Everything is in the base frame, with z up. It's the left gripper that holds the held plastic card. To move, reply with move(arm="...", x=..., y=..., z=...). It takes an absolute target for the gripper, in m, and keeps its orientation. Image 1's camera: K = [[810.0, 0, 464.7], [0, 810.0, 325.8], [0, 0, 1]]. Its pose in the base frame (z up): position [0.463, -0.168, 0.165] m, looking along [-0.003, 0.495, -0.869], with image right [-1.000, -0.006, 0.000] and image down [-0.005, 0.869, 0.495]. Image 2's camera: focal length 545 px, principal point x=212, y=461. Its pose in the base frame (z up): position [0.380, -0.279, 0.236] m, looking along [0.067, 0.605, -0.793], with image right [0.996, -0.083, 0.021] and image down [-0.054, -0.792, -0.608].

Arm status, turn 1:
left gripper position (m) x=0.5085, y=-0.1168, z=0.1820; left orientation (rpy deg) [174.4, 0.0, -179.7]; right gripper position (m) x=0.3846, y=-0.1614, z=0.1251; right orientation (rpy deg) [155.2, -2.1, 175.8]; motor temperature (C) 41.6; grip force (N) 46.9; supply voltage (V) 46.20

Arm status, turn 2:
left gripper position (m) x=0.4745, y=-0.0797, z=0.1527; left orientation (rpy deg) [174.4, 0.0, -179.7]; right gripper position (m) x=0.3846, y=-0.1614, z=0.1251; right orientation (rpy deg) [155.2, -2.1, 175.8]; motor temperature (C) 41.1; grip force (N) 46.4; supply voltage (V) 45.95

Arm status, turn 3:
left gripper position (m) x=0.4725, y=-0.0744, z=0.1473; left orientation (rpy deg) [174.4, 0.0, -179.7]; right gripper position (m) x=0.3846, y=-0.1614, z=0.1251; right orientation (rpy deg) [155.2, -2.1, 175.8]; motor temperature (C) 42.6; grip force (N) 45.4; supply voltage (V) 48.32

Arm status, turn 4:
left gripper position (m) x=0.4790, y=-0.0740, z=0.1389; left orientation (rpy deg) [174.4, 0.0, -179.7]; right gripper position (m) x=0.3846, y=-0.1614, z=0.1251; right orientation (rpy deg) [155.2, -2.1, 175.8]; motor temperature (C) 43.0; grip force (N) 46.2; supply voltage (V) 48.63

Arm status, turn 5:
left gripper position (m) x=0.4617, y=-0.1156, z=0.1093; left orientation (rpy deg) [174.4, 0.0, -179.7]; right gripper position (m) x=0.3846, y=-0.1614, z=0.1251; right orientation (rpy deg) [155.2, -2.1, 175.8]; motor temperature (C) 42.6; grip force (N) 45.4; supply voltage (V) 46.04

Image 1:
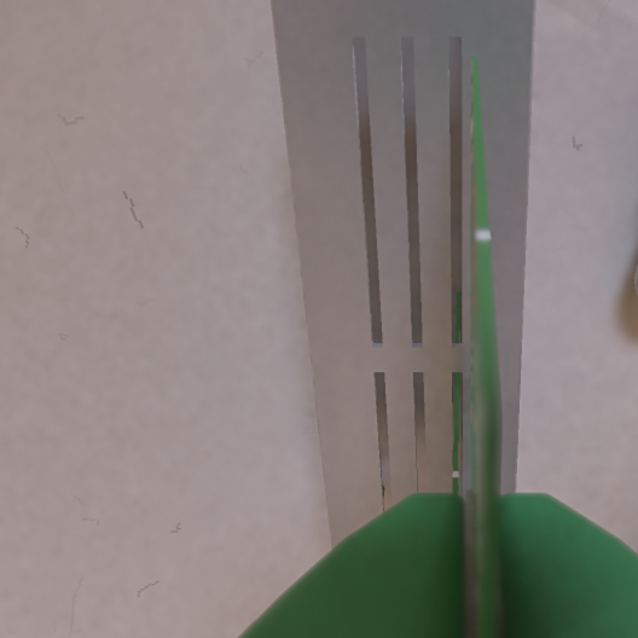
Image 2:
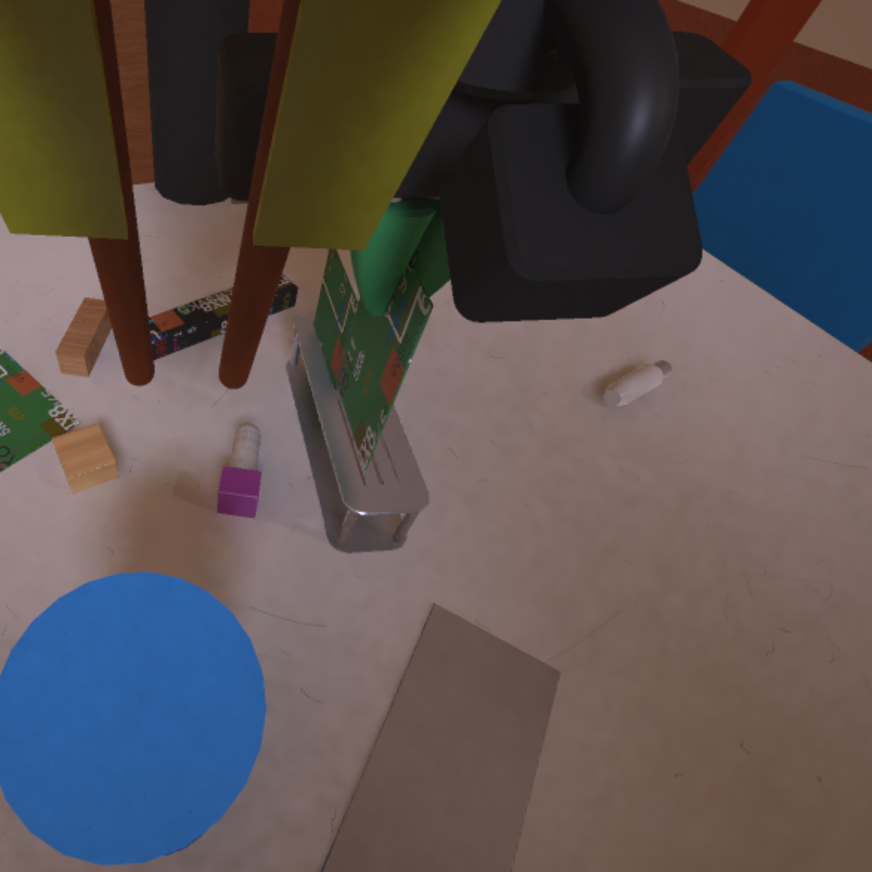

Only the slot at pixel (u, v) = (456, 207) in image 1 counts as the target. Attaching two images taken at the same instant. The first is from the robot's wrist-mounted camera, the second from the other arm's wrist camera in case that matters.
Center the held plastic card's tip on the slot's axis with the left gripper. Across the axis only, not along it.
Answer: move(arm="left", x=0.4645, y=-0.1158, z=0.1093)
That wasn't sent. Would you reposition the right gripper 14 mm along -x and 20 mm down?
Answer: move(arm="right", x=0.3706, y=-0.1614, z=0.1051)
